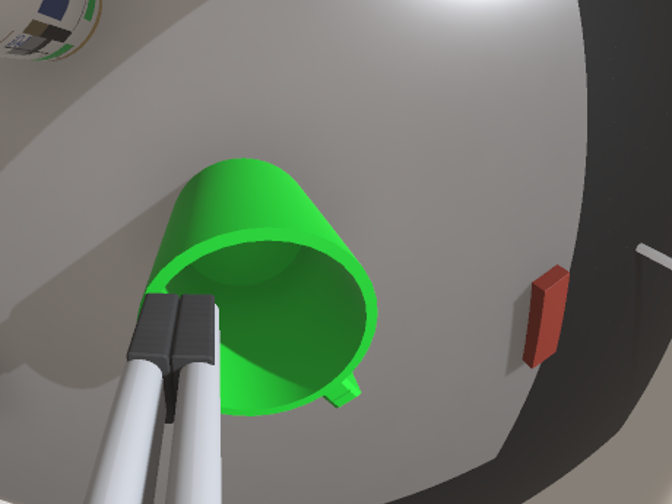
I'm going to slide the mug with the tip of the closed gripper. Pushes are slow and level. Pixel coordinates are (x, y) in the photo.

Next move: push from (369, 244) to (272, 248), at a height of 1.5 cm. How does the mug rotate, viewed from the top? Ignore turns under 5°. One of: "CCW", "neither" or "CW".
neither
